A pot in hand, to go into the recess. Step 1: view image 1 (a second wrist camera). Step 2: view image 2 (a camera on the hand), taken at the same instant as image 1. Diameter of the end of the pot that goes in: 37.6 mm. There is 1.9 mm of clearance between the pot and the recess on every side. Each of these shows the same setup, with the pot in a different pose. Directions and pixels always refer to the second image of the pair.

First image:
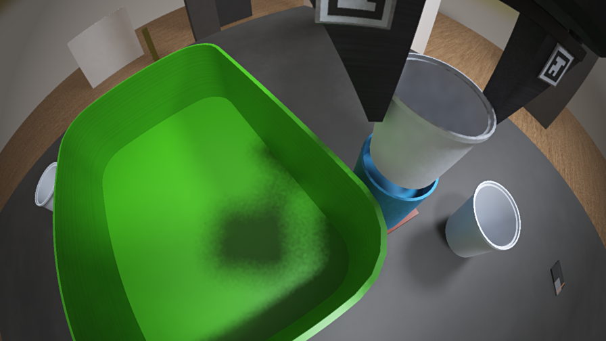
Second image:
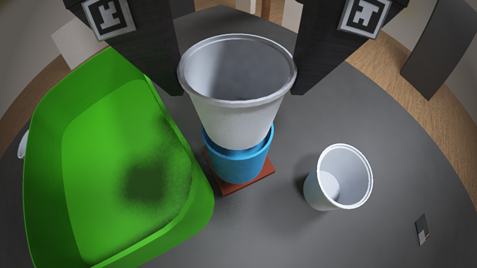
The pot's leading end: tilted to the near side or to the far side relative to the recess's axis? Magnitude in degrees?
0 degrees
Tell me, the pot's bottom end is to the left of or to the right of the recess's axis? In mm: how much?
0.0 mm
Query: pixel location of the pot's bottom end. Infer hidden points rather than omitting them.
(237, 120)
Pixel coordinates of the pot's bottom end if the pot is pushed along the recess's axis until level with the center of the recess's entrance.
(237, 126)
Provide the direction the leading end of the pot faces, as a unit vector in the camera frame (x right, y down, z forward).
[0.00, 0.53, 0.85]

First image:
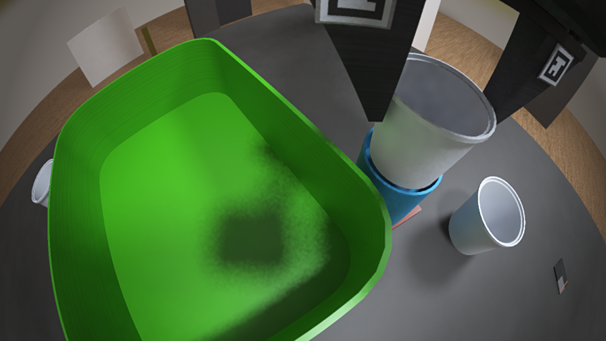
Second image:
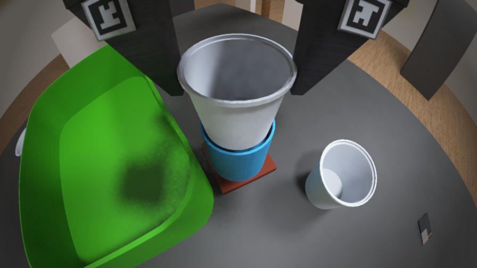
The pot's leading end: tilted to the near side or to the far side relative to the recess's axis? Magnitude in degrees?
0 degrees
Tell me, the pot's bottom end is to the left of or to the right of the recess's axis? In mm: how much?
0.1 mm left
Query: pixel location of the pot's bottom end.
(237, 120)
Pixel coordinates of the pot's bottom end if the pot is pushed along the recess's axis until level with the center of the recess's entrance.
(237, 121)
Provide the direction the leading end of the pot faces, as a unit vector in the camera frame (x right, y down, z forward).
[0.00, 0.53, 0.85]

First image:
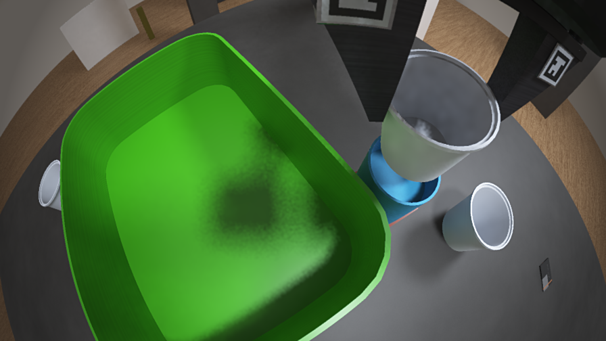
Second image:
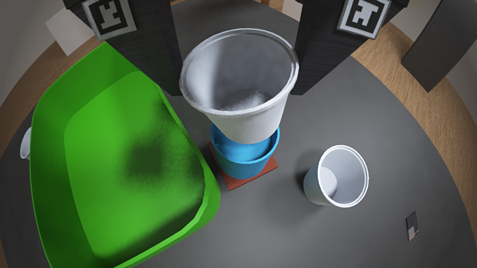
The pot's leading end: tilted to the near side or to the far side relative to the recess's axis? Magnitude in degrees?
4 degrees to the far side
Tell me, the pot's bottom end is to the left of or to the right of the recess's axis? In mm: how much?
1.0 mm right
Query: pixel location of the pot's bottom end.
(248, 113)
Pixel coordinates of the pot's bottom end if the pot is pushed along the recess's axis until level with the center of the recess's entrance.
(247, 122)
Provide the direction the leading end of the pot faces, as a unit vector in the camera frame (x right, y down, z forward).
[0.17, 0.39, 0.91]
